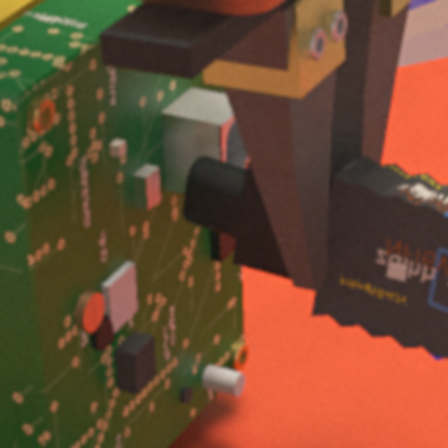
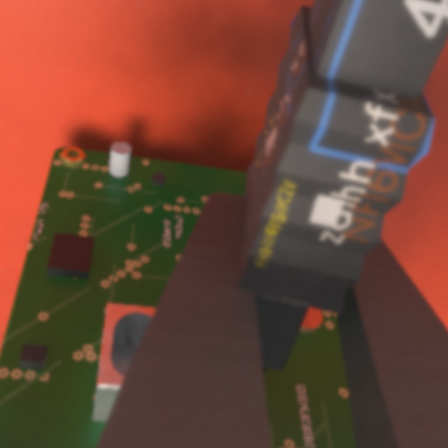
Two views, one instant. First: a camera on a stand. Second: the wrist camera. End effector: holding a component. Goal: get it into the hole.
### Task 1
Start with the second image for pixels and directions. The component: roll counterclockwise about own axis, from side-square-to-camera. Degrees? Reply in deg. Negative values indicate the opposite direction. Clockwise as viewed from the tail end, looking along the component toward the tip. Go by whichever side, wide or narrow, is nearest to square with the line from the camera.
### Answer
13
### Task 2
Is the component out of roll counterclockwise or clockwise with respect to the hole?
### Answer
clockwise
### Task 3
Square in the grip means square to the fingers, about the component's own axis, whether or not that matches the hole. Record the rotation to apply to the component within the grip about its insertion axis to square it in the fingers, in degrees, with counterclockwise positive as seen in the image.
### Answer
+8°
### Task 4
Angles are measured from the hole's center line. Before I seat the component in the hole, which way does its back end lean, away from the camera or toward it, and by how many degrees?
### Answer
Away from the camera, by 6 degrees.
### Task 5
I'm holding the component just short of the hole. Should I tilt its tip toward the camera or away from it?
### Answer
Away from the camera.
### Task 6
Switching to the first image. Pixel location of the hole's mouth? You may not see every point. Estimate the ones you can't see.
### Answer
(236, 150)
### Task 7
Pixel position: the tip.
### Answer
(194, 188)
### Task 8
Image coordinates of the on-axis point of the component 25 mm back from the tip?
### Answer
(312, 226)
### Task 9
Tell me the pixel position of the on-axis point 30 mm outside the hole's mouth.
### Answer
(375, 180)
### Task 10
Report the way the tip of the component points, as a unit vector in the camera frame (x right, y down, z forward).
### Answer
[-0.89, -0.28, 0.35]
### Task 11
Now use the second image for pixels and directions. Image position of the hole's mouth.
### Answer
(137, 344)
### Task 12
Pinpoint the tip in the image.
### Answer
(240, 356)
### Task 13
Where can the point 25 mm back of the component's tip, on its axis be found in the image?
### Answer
(278, 257)
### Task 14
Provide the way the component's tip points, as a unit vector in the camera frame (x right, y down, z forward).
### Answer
[-0.19, 0.76, 0.61]
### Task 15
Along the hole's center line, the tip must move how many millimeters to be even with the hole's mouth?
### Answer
0.8 mm
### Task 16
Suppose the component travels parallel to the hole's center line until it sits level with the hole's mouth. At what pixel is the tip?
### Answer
(239, 358)
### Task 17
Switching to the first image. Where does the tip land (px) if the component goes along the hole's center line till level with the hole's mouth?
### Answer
(190, 187)
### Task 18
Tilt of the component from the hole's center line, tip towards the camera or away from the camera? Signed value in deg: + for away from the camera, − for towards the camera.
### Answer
-3
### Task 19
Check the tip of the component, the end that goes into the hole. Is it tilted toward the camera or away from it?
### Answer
Toward the camera
